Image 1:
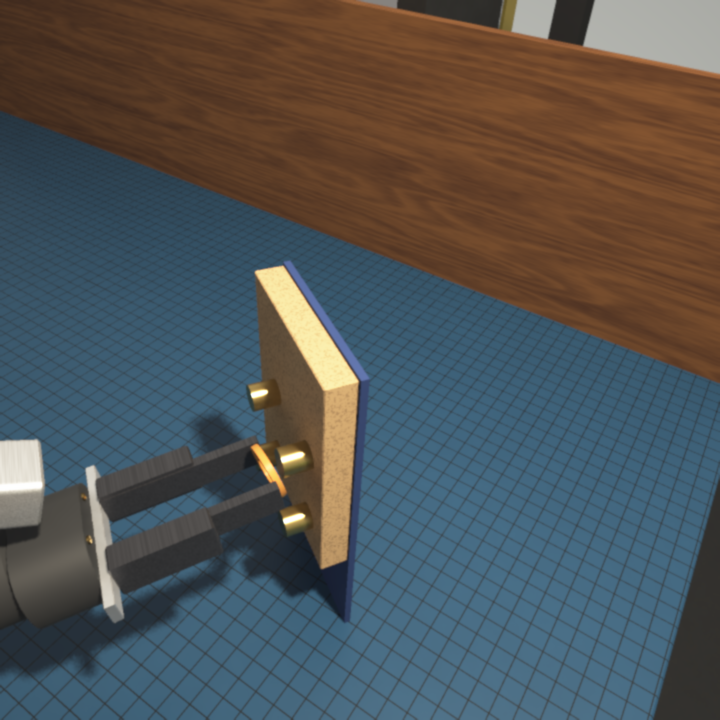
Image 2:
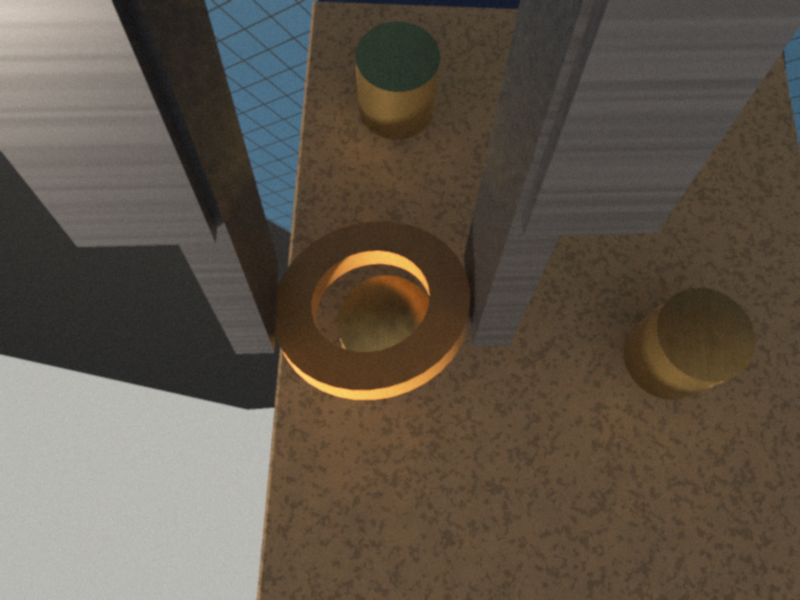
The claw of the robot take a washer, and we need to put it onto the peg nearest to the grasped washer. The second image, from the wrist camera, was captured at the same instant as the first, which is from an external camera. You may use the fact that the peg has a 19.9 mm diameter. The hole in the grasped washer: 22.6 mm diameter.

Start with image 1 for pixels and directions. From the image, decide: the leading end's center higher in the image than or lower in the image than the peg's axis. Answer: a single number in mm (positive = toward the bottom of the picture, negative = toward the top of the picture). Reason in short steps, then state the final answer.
Leading end at (271, 469), peg at (279, 463)
Gap along the axis ≈ 6.2 mm
Pushed straight on, it lands at (280, 466)
Its miss has a component of 3.3 px toward the bottom of the picture
Scale that way ≈ 1.57 px/mm
Offset = 3.3 / 1.57 = 2.1 mm
Answer: 2.1
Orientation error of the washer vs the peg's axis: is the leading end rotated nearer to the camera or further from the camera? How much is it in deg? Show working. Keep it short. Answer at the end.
If it were straight, the washer would be seen about 80° from end-on
It's seen about 85° from end-on
Its back end leans 85 - 80 = 5° further from the camera, so its leading end points nearer to the camera
Answer: 5° nearer
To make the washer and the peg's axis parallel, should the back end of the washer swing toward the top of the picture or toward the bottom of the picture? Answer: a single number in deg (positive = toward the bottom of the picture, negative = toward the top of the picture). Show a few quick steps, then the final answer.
Leading end at (271, 469)
10 mm back along its center line: (257, 477)
If it were straight, that would be at (256, 473)
The difference has a component of 4.2 px toward the bottom of the picture
At about 1.59 px/mm, that's 4.2 / 1.59 = 2.6 mm
Its back end leans asin(2.6 / 10) = 15° that way, so its leading end points toward the top of the picture
Answer: -15
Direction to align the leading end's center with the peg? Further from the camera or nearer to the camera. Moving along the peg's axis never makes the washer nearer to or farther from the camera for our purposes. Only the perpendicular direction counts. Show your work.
Image 1: leading end at (271, 469), peg at (279, 463)
Image 2: leading end at (373, 310), peg at (386, 321)
Let g be the gap along the axis, d the offset away from image 1's camera, and s the offset downward in image 1
s ≈ 2.1 mm
In image 1 it looks 5.8 mm out along the axis: 0.98 g + 0.19 d = 5.8
In image 2 it looks -2.6 mm across the axis (right is positive): 0.66 d - 0.75 s = -2.6
Solving: g = 6.2 mm, d = -1.6 mm
Answer: Further
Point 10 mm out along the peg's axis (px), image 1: (264, 467)
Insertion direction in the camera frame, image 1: [0.91, -0.23, 0.35]
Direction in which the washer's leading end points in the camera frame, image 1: [0.82, -0.49, 0.29]
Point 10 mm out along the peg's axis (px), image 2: (386, 305)
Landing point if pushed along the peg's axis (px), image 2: (373, 320)
